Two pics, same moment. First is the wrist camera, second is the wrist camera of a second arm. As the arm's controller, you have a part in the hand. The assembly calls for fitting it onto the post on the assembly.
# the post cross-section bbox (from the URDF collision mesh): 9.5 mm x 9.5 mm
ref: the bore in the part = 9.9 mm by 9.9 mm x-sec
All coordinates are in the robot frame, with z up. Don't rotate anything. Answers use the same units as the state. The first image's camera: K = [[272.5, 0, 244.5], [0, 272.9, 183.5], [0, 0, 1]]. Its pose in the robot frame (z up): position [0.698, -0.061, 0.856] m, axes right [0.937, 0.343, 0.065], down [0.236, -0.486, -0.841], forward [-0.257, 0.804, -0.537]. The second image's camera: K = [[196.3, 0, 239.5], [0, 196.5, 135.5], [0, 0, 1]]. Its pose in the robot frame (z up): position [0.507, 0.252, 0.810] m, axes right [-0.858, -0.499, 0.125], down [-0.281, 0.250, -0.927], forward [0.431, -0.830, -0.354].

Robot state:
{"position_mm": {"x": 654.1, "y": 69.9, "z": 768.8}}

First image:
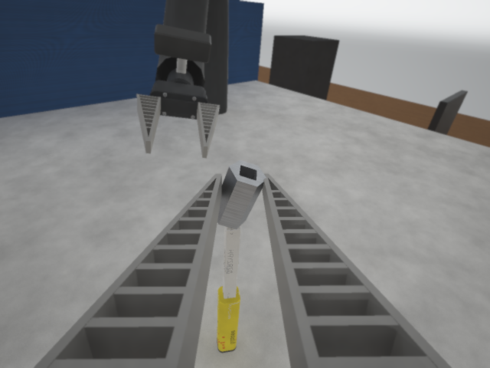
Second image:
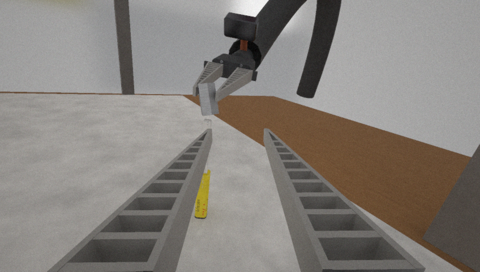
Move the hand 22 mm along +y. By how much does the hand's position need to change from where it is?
{"x": 0.0, "y": 22.0, "z": 0.0}
